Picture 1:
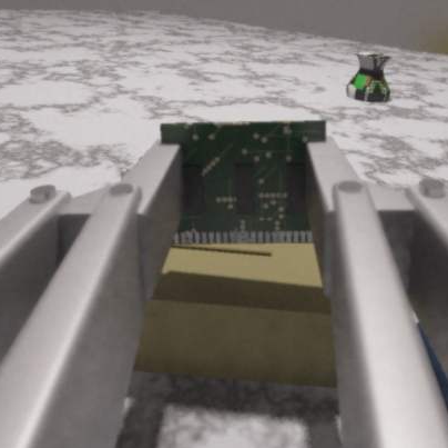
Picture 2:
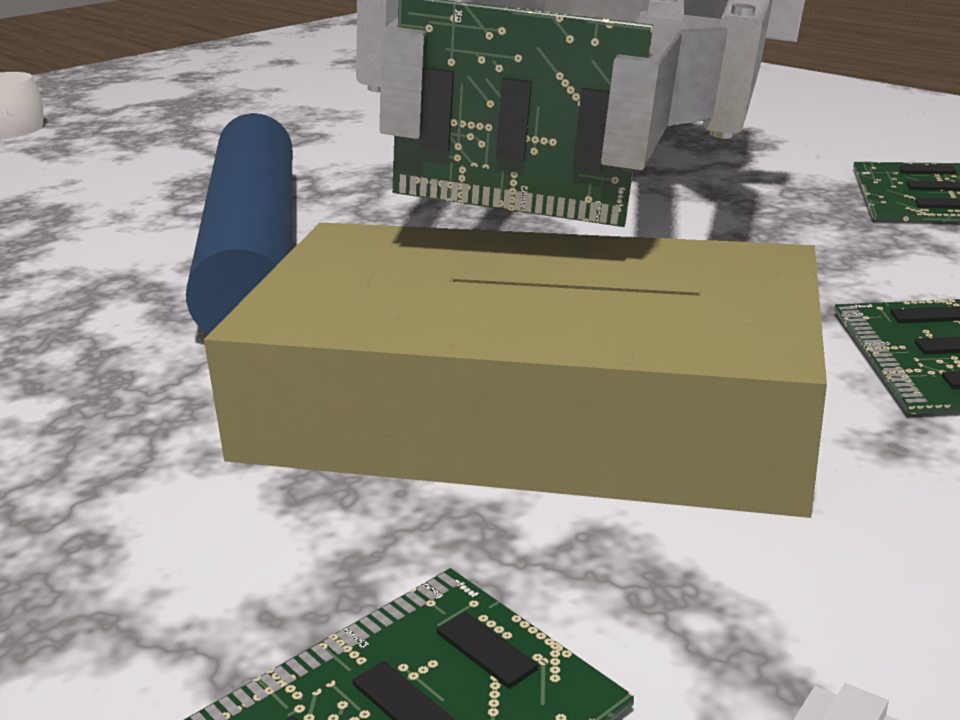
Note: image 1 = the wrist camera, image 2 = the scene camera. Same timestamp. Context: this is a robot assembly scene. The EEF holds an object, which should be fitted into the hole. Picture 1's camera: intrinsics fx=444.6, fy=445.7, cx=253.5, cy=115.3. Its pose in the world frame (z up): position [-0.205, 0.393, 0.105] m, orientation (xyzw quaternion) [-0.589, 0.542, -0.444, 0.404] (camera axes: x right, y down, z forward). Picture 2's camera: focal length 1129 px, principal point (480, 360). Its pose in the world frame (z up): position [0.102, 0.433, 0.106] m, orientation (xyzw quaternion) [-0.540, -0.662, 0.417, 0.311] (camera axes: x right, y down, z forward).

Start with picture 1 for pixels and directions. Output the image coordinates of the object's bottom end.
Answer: (246, 242)

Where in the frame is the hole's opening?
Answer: (201, 248)

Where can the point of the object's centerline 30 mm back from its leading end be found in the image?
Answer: (243, 143)

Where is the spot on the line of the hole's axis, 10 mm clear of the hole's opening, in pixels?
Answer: (203, 219)

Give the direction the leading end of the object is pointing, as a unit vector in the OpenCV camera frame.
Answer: [0.02, 0.96, 0.28]

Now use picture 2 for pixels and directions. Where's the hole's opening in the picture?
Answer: (572, 285)

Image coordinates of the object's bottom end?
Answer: (507, 208)

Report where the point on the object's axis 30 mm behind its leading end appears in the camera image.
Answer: (521, 46)

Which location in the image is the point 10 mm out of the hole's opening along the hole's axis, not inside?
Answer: (572, 233)

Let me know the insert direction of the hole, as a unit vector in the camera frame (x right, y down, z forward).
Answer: [0.04, 0.89, 0.46]

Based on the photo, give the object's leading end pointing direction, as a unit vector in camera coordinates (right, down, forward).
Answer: [-0.07, 0.87, 0.48]

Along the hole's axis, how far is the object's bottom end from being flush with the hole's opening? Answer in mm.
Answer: 10.0 mm

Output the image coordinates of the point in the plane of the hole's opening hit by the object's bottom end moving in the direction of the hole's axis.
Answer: (508, 259)

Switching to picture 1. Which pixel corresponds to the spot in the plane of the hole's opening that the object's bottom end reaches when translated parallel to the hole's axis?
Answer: (243, 272)

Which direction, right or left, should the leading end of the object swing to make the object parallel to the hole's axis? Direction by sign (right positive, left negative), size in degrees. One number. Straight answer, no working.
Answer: -6.3

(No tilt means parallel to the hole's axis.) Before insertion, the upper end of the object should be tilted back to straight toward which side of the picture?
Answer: Right

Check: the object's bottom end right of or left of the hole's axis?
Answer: right

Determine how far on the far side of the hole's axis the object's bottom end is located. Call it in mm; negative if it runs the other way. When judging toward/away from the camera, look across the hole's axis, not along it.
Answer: -11.2

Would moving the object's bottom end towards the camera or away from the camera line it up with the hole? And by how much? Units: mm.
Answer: away, 11.2 mm

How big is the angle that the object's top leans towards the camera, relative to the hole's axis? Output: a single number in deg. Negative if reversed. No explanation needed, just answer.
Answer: -0.4

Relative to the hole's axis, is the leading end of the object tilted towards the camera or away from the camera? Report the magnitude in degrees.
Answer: towards, 0.4 deg
